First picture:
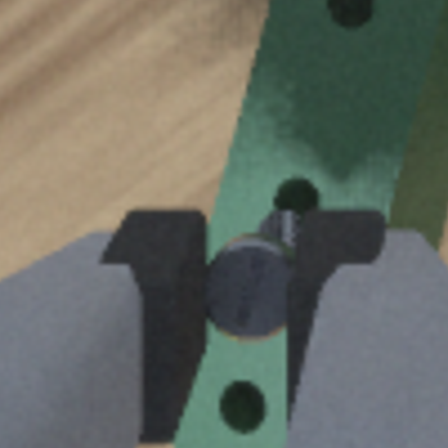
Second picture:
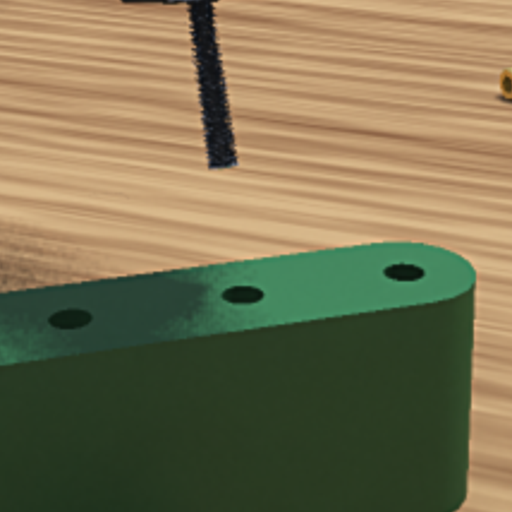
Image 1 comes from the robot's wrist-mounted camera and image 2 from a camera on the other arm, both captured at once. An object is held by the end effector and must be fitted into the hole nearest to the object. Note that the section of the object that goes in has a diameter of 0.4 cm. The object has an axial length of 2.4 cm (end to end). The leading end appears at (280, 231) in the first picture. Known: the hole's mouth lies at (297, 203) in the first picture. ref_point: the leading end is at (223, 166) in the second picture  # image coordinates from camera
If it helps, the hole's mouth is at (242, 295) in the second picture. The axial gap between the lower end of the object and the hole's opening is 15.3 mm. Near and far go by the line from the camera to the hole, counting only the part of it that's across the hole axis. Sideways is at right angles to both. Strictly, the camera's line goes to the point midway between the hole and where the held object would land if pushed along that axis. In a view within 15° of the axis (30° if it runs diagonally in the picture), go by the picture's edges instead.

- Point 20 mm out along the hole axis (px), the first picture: (220, 239)
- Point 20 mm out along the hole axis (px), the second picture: (241, 138)
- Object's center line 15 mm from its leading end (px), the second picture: (205, 43)
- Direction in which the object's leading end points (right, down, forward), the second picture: [0.14, 0.99, 0.06]
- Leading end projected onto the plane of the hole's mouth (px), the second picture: (225, 283)
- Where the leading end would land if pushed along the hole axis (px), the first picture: (333, 203)
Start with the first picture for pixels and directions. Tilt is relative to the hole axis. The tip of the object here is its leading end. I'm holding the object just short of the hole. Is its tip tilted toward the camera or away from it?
Away from the camera.
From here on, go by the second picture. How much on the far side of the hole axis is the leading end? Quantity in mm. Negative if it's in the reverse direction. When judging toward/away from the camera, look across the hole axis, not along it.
3
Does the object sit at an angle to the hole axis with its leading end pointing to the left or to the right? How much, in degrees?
Right, 7.7 degrees
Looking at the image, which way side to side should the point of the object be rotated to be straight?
Left
